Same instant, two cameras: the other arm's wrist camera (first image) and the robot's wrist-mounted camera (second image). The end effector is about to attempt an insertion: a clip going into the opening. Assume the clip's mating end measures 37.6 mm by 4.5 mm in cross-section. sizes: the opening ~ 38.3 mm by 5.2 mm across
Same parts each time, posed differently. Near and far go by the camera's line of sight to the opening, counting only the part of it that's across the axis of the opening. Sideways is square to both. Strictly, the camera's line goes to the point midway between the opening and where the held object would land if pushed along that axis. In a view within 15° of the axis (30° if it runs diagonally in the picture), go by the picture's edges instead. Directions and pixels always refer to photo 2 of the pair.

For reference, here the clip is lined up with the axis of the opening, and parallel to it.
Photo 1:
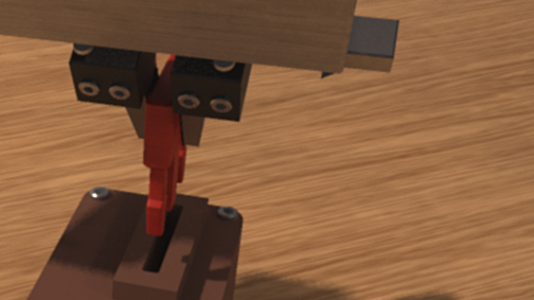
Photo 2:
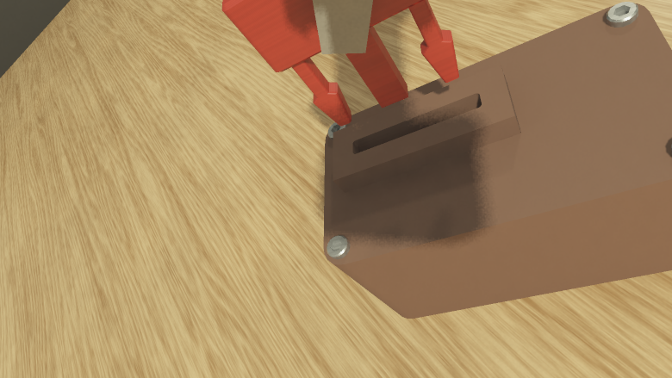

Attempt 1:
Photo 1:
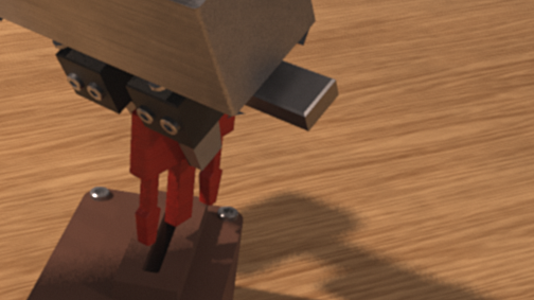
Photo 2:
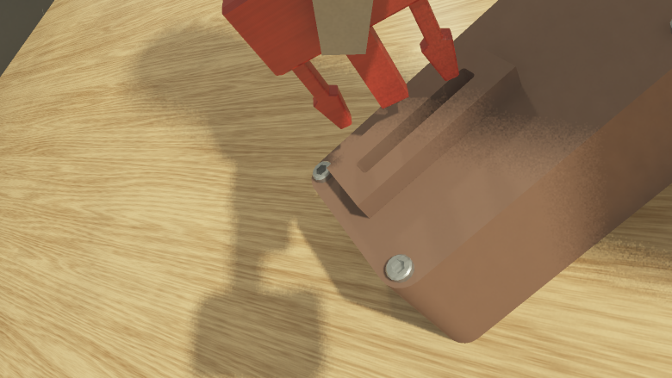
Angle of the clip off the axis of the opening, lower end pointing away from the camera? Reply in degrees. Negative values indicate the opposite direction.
0

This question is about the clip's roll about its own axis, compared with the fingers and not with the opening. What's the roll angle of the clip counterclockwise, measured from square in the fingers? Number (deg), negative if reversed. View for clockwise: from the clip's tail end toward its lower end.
3

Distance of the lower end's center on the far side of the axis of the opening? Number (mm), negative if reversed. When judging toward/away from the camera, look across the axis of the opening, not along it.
4.0

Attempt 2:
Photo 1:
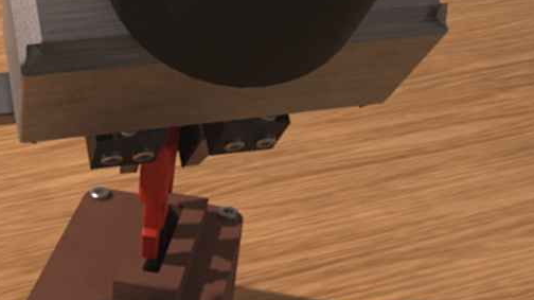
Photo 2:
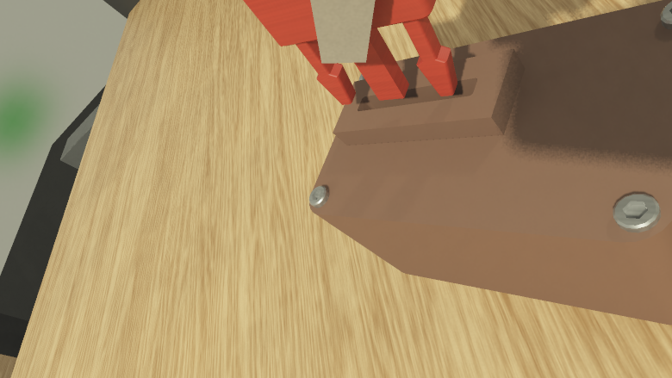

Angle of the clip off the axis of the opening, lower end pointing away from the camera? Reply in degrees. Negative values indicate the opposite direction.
5

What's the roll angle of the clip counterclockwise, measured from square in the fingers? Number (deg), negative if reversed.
-23

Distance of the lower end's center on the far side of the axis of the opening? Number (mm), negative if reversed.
-0.7

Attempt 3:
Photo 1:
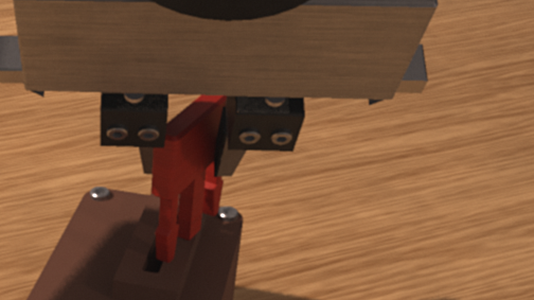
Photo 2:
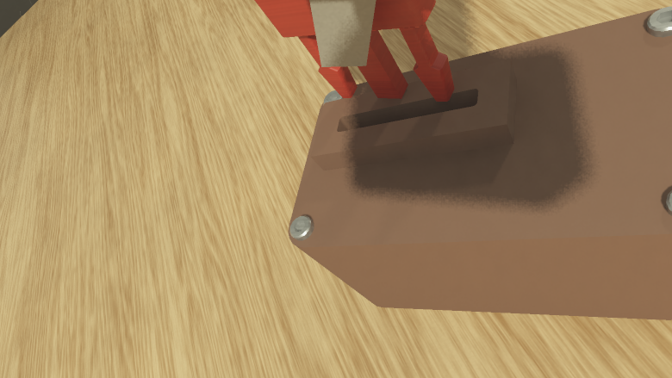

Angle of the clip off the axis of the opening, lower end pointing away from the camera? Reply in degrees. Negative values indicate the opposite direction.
0

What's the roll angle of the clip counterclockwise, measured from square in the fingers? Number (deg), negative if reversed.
-30

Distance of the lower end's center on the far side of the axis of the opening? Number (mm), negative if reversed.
7.8
